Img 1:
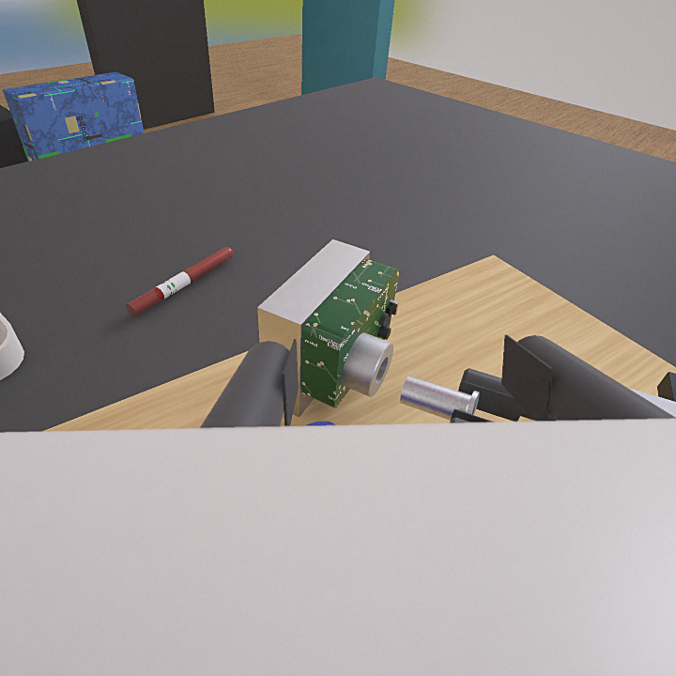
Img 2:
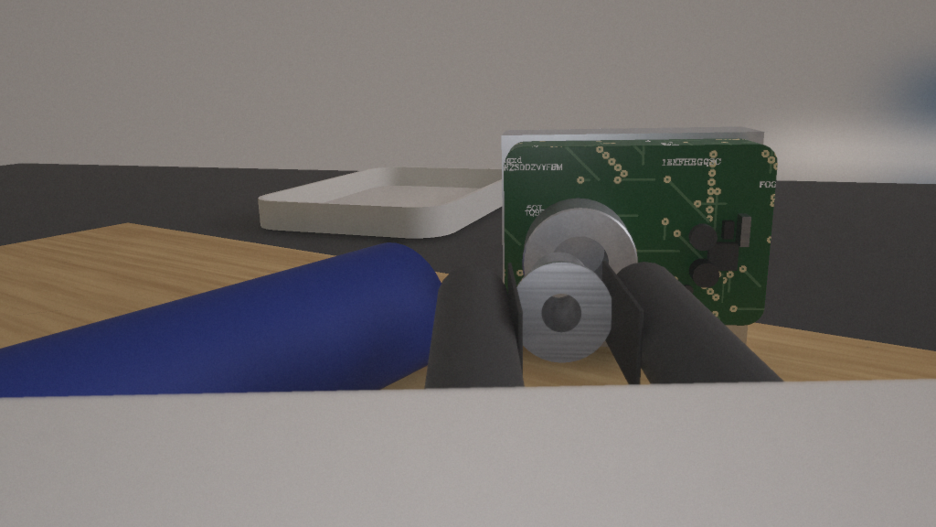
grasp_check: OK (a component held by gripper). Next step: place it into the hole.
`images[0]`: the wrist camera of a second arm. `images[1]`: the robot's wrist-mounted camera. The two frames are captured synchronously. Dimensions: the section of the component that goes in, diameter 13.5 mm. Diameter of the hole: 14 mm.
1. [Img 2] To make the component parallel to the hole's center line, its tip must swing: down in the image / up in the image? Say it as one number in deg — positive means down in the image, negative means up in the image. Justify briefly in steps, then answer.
Tip at [558, 282]
30 mm back along its center line: [561, 311]
If it were straight, that would be at [561, 328]
The difference has a component of 16.9 px up in the image
At about 5.28 px/mm, that's 16.9 / 5.28 = 3.2 mm
Its back end leans asin(3.2 / 30) = 6° that way, so its tip points down in the image
Answer: -6
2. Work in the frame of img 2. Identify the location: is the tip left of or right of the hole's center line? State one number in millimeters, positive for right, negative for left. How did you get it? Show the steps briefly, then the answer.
Tip at [558, 282], hole at [579, 264]
Gap along the axis ≈ 14.3 mm
Pushed straight in, it lands at [557, 265]
Its miss has a component of 21.7 px left
Scale that way ≈ 4.18 px/mm
Offset = 21.7 / 4.18 = 5.2 mm
Answer: -5.2
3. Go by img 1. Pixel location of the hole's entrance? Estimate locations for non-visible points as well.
[381, 370]
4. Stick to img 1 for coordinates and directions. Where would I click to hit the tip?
[405, 389]
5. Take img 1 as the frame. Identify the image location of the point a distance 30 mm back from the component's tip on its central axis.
[470, 411]
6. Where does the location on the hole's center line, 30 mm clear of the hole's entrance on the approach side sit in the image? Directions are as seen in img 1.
[441, 395]
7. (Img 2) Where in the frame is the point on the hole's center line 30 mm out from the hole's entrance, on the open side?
[586, 303]
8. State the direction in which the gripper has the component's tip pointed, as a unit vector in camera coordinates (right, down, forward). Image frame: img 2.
[0.11, -0.15, 0.98]
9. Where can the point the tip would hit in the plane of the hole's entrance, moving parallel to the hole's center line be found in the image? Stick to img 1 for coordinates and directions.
[377, 377]
